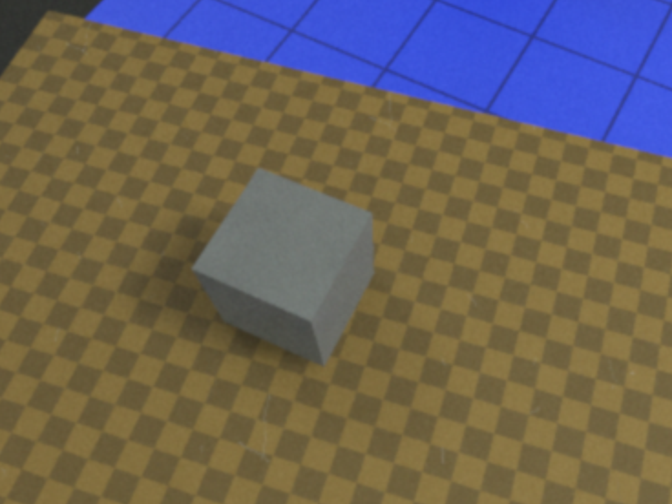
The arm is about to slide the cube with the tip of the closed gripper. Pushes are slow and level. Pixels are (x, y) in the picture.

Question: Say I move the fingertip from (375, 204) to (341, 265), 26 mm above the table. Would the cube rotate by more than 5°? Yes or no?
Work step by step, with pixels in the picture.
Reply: In the picture, it goes mostly down.
The center of mass is at (292, 271).
The push's line passes right of the center of mass.
Pushing down, right of the center of mass, turns it clockwise.
Answer: Yes
